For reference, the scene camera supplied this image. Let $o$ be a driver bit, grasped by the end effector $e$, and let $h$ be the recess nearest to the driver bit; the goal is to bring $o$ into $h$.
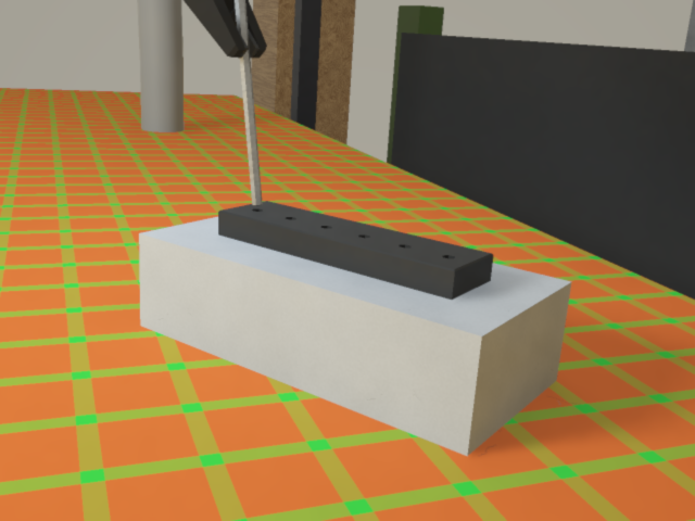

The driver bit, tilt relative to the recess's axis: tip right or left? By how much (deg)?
7° right
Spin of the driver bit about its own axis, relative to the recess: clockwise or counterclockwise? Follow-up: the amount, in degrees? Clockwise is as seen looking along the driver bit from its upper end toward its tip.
Hard to tell from this view: probably between 14° clockwise and 34° counterclockwise. I'd look again from closer, or from another side.
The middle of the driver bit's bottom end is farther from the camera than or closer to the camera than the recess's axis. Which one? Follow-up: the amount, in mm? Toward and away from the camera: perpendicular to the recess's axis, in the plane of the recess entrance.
0.1 mm farther
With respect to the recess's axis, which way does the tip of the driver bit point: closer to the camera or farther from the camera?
Closer
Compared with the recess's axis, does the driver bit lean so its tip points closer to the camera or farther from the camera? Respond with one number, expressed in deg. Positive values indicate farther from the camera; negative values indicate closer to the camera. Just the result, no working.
-7
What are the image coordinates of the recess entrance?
[257, 210]
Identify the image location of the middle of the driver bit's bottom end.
[257, 205]
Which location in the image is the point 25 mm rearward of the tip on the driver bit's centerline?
[251, 139]
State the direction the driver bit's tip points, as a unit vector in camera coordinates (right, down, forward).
[0.06, 0.98, 0.18]
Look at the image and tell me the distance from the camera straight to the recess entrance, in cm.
29.8 cm
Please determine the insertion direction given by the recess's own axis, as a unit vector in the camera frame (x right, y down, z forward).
[-0.06, 0.96, 0.29]
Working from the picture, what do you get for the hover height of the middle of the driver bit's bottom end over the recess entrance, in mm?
1.9
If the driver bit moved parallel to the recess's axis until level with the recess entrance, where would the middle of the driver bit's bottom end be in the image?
[257, 210]
